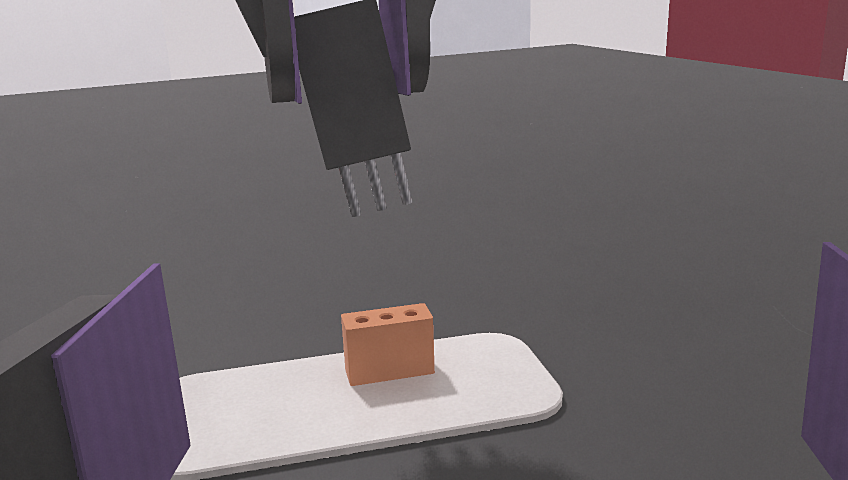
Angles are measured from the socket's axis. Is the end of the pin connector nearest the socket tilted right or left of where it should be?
right
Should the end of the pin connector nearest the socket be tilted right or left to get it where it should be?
left
